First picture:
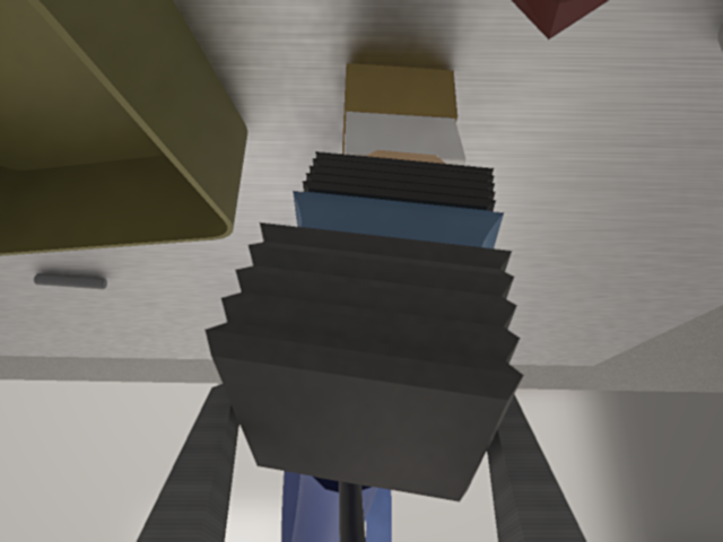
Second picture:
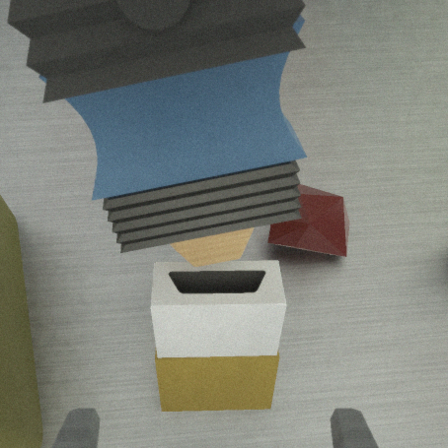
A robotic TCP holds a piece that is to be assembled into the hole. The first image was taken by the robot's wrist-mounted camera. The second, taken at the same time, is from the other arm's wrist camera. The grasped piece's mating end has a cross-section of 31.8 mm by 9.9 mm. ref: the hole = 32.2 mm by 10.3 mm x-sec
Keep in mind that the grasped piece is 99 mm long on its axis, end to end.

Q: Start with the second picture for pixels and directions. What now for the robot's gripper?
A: Tilt the piece's tail end 10.0° to the right, pivoting on its tip. Roll it 4.1° clockwise, as seen from its tail end. Move the piece 0.6 mm to the right and 9.7 mm toward the viewer. Then guide it straight in.
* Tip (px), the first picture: (406, 160)
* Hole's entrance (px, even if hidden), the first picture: (402, 180)
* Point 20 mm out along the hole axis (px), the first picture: (406, 217)
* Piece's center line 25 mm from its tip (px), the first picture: (397, 205)
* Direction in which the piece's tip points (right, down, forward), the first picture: [0.17, -0.71, 0.69]
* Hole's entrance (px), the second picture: (217, 281)
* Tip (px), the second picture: (216, 256)
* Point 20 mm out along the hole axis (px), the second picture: (218, 234)
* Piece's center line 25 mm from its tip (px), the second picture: (202, 194)
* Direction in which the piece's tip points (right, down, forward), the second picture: [0.16, 0.68, 0.72]
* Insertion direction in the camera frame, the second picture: [-0.01, 0.67, 0.74]
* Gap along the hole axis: 2.0 mm
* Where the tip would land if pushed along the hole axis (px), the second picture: (216, 261)
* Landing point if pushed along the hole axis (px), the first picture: (405, 157)
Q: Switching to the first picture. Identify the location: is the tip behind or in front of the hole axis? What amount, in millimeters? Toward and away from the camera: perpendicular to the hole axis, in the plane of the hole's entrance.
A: 9.5 mm in front
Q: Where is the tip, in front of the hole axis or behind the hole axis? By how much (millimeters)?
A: 9.5 mm in front
